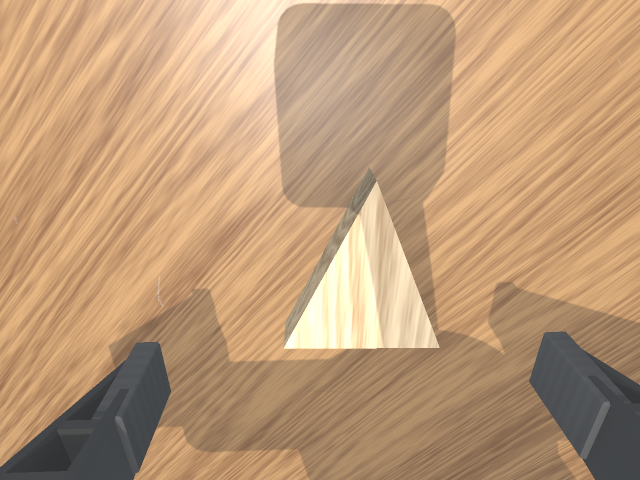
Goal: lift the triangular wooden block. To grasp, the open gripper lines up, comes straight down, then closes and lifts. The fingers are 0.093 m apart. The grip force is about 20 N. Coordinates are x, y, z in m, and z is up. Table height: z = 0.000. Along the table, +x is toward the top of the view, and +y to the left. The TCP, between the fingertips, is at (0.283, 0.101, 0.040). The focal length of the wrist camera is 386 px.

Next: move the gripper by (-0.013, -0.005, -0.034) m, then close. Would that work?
Yes.

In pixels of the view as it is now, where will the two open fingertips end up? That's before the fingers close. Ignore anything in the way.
(219, 323) and (487, 317)
